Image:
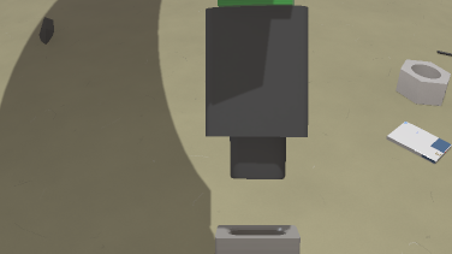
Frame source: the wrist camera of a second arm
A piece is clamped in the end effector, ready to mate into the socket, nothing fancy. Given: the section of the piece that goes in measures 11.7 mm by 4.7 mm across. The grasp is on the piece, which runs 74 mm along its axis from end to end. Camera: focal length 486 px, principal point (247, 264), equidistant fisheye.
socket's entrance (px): (257, 231)
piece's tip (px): (257, 178)
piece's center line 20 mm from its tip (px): (258, 82)
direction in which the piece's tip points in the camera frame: [0.00, 0.96, 0.29]
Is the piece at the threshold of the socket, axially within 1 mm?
no
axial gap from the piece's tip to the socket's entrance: 12.0 mm
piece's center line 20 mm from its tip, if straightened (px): (257, 82)
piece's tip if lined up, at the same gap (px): (257, 176)
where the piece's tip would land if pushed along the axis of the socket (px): (257, 233)
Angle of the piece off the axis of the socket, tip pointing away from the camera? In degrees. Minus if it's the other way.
-2
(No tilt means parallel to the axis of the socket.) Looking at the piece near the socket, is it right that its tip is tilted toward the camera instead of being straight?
Yes
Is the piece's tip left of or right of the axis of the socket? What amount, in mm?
0.0 mm
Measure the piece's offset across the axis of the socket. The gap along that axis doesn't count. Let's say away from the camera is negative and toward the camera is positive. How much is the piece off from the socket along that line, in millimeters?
+1.7 mm
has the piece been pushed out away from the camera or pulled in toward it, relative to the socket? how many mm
pulled in toward the camera, 1.7 mm
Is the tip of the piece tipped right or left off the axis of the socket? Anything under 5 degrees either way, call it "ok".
ok
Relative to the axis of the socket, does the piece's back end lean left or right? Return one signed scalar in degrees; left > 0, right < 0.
0
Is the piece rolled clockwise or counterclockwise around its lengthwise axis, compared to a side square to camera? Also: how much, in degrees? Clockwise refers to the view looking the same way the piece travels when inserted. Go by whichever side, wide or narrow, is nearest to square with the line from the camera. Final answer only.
6 degrees clockwise
